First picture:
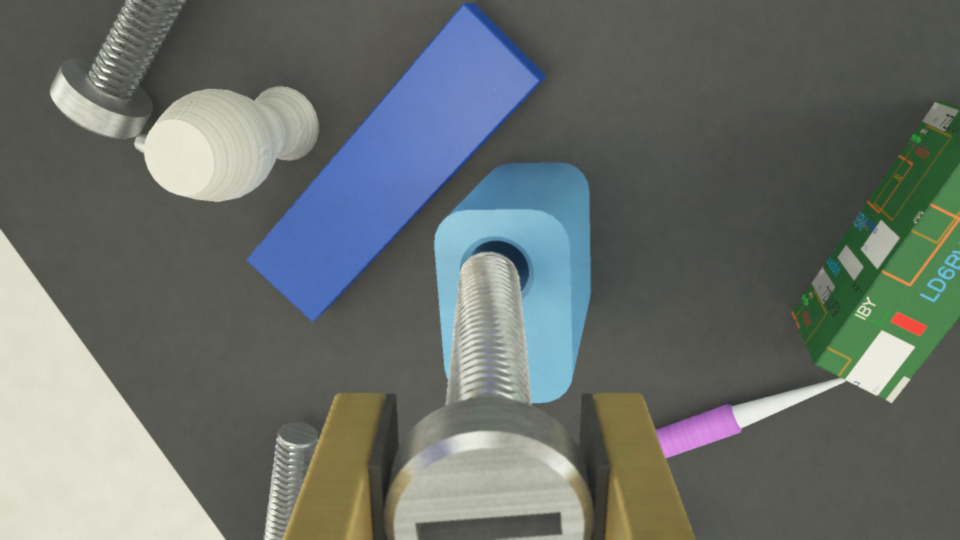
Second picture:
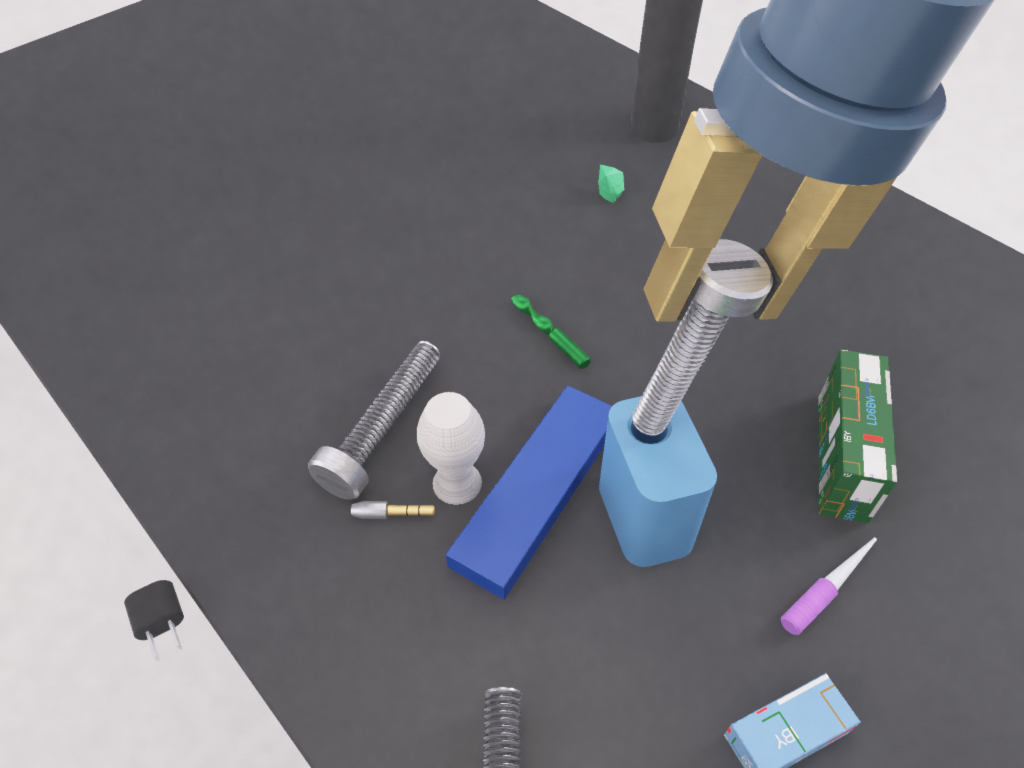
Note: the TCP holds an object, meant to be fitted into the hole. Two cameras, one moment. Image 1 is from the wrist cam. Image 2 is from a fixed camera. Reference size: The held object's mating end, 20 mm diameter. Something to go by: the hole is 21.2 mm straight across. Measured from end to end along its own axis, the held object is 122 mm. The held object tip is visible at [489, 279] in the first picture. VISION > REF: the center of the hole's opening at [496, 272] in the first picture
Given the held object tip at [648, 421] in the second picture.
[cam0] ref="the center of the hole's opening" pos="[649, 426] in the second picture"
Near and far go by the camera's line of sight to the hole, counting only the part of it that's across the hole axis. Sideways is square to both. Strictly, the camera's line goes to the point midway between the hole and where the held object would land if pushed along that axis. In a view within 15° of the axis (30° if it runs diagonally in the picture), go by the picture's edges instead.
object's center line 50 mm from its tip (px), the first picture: [489, 348]
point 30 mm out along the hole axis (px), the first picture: [477, 305]
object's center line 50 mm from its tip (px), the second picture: [679, 365]
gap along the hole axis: 5.5 mm
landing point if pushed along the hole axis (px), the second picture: [647, 427]
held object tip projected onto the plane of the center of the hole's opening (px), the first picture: [492, 273]
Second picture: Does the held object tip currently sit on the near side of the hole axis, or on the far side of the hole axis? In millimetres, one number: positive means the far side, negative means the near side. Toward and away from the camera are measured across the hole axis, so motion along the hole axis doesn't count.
-1.1
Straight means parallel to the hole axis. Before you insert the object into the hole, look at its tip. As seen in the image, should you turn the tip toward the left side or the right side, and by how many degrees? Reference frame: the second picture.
The right side, 11 degrees
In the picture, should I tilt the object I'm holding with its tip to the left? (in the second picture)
No
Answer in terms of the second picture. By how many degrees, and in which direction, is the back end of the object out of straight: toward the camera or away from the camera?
4°, away from the camera
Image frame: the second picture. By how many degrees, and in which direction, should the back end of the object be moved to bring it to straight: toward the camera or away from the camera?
4°, toward the camera
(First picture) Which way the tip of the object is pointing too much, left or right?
It points too much to the left.
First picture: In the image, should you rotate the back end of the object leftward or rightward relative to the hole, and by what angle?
Leftward, 11°
